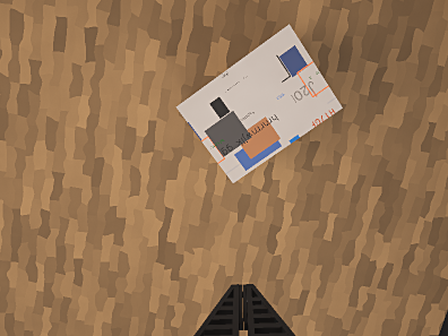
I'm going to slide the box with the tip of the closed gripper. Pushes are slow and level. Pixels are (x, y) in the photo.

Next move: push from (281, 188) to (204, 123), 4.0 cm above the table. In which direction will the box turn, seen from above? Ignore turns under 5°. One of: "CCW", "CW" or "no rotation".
CW
